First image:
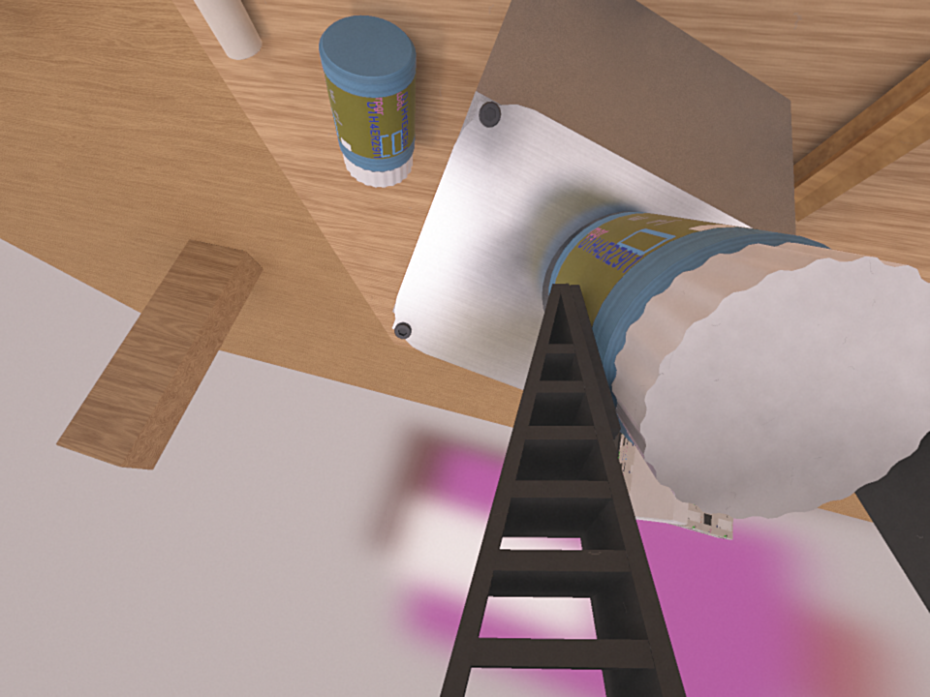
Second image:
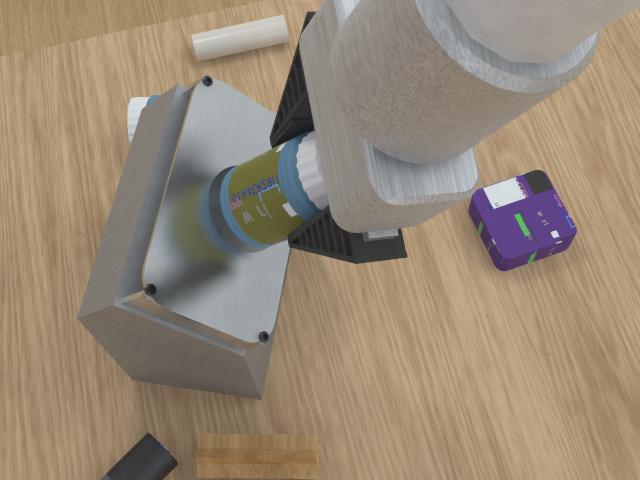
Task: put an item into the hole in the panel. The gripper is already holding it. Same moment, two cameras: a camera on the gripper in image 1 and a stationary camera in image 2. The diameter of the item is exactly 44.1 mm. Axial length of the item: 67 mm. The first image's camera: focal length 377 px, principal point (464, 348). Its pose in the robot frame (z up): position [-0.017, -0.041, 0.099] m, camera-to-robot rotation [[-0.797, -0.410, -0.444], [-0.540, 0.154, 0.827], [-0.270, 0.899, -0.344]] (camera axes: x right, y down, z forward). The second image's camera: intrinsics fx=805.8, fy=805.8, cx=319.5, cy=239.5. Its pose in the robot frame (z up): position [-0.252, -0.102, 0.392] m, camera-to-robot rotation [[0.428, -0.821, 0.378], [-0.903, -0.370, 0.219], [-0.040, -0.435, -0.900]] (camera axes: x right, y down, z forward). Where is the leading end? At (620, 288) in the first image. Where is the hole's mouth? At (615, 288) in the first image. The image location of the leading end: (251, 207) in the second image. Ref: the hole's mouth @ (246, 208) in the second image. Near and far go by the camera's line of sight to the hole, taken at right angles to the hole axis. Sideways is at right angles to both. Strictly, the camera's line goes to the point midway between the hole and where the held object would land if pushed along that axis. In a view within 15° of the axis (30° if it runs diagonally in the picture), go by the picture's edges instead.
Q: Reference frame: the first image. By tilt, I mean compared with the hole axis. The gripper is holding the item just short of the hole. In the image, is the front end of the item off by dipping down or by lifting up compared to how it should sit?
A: down
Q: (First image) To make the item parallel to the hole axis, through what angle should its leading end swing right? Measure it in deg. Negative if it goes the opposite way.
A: -2
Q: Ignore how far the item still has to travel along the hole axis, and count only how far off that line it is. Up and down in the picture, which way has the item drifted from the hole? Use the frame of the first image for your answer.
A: Up
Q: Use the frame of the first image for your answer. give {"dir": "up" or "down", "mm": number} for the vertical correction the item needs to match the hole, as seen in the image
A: {"dir": "down", "mm": 1.2}
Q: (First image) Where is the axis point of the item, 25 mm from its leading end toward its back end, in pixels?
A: (657, 313)
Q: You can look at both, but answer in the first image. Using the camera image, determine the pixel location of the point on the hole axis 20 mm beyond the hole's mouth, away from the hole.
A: (643, 314)
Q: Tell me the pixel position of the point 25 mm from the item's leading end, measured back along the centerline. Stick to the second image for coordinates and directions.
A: (284, 193)
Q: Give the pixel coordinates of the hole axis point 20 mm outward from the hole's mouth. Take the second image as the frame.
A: (269, 198)
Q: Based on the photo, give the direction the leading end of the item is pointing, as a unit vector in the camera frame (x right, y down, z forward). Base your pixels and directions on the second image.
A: [-0.71, 0.25, 0.66]
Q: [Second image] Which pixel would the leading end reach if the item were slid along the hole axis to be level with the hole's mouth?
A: (248, 208)
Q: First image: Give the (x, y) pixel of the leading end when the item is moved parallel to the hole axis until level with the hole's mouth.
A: (616, 285)
